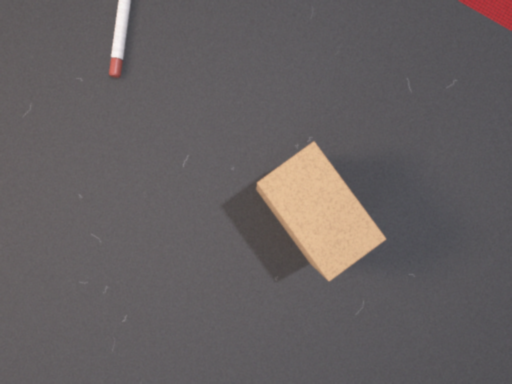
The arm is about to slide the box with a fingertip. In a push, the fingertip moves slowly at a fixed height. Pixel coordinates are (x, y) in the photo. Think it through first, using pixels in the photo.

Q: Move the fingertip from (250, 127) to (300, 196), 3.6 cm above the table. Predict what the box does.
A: Center of mass: (312, 210)
The line of the push goes through the center of mass.
That leaves almost no lever to turn it.
Answer: It slides along with almost no turn.
